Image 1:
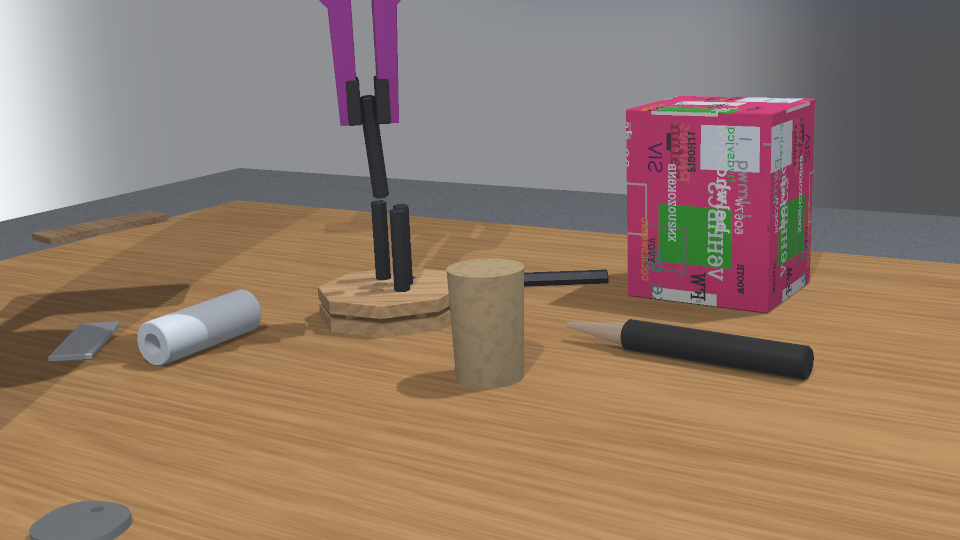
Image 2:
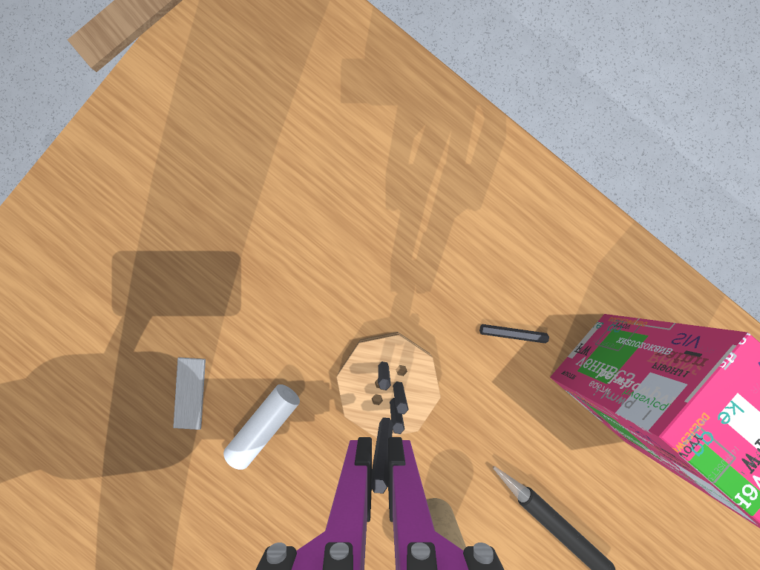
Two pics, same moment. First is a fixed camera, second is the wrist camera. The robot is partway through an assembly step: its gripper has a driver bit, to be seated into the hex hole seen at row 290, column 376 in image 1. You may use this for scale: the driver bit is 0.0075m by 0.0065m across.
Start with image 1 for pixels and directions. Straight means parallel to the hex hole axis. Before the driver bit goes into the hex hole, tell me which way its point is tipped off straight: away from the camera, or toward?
Away
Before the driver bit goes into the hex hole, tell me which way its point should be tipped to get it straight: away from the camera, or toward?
Toward
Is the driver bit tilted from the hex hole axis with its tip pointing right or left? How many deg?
Right, 5 deg
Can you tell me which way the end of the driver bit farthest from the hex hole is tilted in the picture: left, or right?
Left
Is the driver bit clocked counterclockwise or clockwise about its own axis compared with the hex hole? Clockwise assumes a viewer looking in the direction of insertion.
Counterclockwise
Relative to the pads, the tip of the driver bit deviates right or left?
Right
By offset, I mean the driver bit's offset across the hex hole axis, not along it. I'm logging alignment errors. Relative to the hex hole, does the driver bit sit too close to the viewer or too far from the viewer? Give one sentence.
It sits too far from the viewer.
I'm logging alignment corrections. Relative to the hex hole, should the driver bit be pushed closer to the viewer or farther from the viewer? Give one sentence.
It should be pushed closer to the viewer.
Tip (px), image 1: (381, 196)
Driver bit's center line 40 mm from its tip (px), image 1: (369, 112)
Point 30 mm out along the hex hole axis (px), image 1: (372, 228)
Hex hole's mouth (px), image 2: (377, 399)
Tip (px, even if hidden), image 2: (386, 422)
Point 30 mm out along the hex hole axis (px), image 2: (376, 417)
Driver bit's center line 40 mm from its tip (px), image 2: (380, 473)
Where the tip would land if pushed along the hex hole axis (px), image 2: (385, 395)
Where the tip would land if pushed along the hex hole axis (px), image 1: (387, 288)
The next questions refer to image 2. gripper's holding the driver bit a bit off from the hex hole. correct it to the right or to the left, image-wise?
to the left
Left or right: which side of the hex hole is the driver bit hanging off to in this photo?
right
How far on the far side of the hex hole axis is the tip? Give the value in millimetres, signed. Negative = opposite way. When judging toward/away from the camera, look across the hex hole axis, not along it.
-3.0
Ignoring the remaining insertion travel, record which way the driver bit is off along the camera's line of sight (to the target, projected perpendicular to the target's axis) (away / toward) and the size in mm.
Toward, 3.0 mm
